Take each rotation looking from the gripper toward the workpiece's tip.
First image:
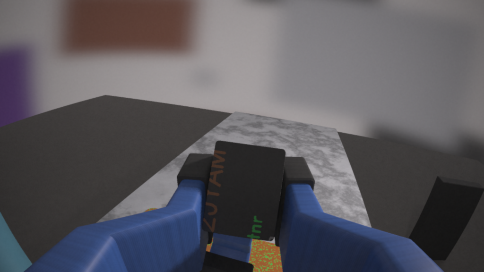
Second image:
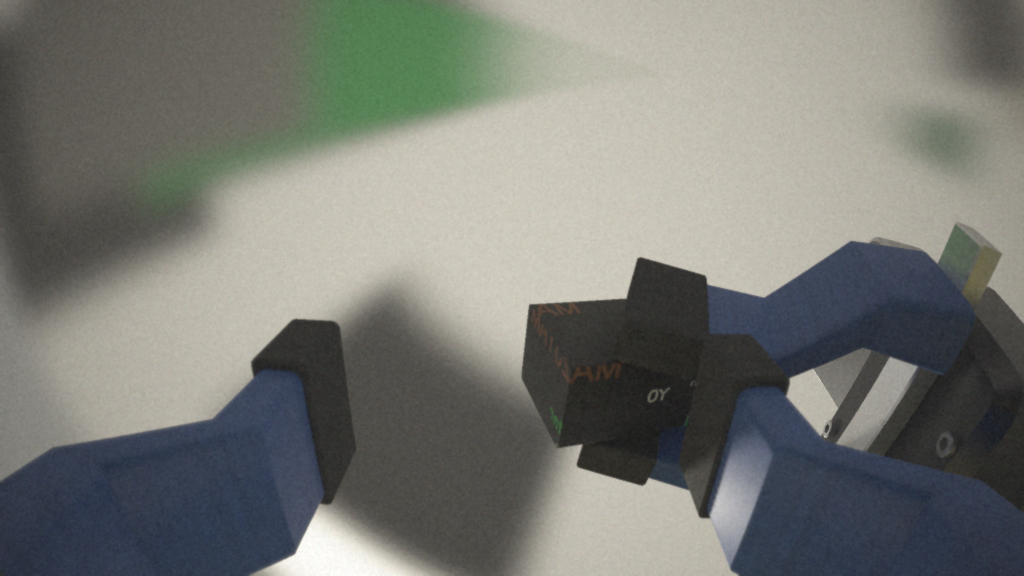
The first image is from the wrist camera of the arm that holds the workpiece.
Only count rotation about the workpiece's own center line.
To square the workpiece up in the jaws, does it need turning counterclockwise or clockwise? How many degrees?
Counterclockwise, 6.3°
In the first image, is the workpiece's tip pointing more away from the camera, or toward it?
Away
